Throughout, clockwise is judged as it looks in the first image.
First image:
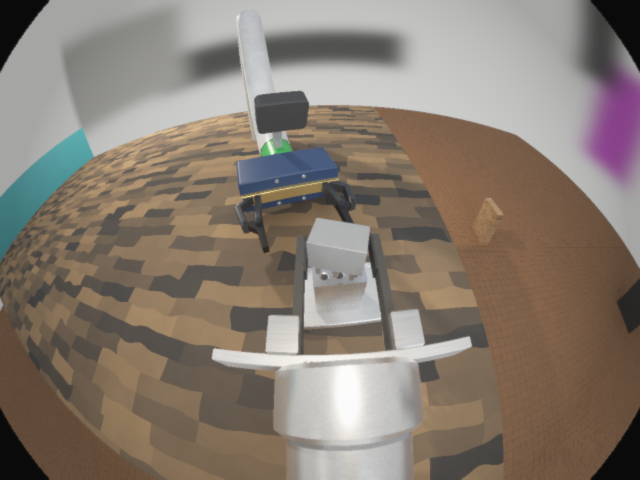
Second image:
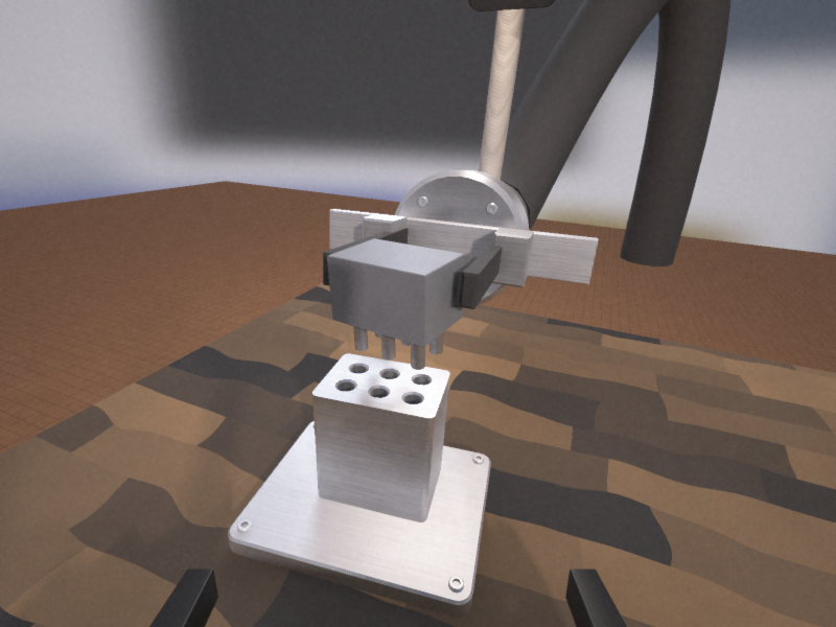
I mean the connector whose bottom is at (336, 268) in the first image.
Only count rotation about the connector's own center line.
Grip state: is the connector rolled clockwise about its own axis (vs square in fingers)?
Yes

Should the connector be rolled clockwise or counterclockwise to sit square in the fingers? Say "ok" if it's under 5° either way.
Counterclockwise

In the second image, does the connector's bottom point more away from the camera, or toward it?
Away
